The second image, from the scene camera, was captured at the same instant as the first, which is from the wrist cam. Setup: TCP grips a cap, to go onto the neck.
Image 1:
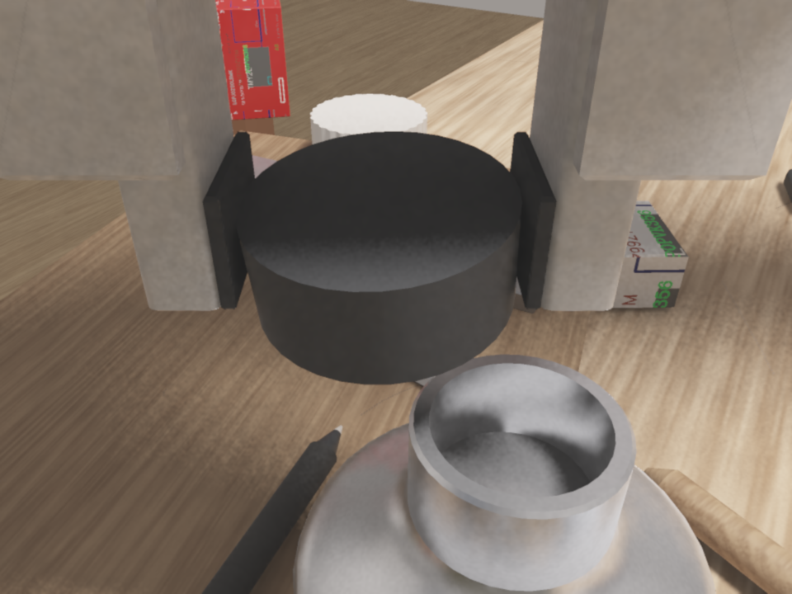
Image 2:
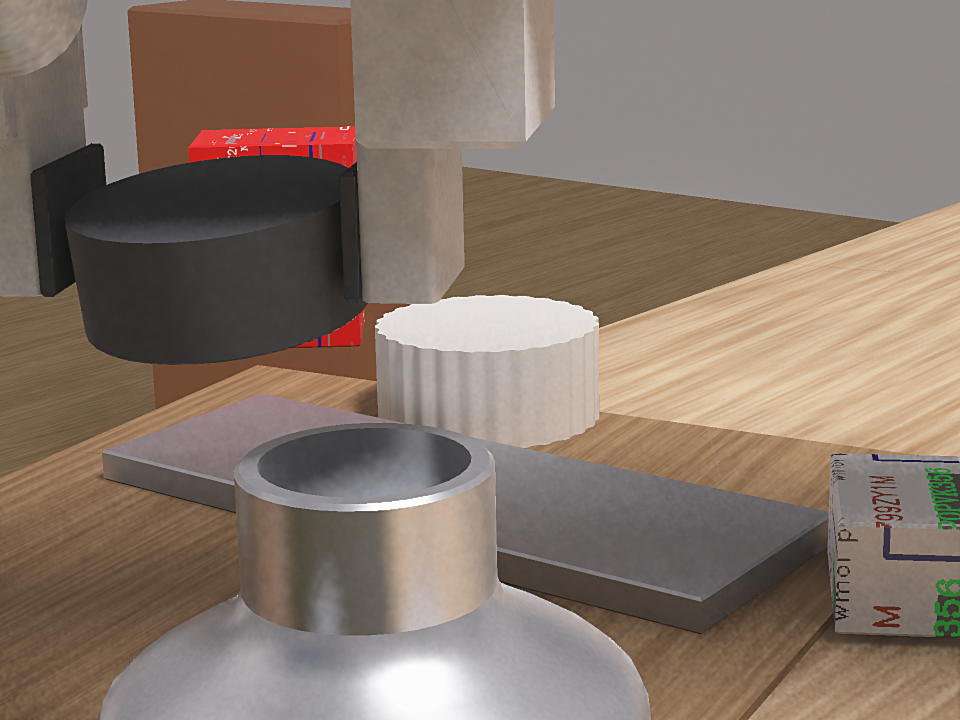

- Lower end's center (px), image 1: (385, 290)
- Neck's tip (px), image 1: (520, 423)
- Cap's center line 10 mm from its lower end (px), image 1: (380, 231)
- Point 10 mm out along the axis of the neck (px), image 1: (528, 368)
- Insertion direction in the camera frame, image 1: [0.00, 0.82, 0.57]
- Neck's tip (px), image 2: (364, 460)
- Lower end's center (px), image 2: (229, 311)
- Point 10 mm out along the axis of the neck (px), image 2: (361, 380)
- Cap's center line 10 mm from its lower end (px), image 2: (217, 234)
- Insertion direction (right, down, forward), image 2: [0.02, 0.96, 0.27]
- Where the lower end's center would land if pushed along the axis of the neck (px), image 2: (236, 430)
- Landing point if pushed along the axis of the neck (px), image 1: (386, 374)
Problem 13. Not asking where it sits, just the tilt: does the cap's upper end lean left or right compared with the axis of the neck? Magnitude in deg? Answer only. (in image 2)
Left, 5°
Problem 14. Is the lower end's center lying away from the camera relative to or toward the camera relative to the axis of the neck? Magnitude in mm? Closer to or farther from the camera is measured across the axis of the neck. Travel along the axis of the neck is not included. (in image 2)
Away, 14.7 mm
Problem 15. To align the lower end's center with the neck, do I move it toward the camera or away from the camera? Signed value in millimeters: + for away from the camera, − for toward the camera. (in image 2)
-14.7
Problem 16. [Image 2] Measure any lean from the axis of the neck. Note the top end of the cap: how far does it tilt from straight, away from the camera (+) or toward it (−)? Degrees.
-5°
